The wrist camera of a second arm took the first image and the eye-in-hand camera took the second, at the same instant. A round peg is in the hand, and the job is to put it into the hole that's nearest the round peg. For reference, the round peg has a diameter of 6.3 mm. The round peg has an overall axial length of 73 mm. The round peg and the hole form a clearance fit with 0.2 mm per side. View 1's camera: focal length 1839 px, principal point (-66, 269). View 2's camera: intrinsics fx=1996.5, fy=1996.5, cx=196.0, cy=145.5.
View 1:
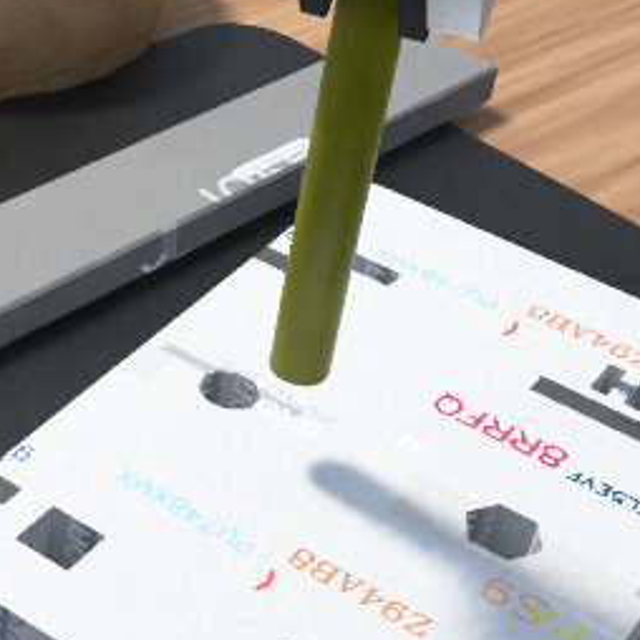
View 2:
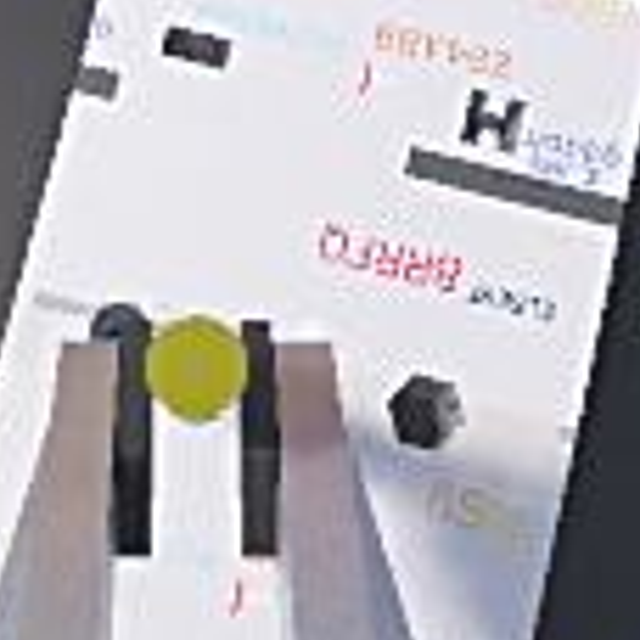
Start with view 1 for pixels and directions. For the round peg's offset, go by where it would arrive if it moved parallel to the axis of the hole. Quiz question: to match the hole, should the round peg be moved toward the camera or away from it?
Away from it

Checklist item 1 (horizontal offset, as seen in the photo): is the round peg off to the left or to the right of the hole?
Right

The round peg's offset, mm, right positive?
6 mm

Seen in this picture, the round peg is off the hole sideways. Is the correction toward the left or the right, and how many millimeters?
Toward the left, 6 mm

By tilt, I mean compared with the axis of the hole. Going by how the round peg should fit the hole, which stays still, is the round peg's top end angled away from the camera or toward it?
The top end is angled 4 degrees toward the camera.
